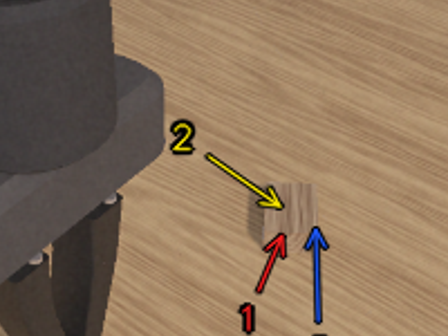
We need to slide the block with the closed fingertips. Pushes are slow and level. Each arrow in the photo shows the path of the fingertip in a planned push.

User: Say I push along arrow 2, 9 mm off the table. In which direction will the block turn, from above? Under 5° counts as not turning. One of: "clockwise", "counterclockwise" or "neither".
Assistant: clockwise
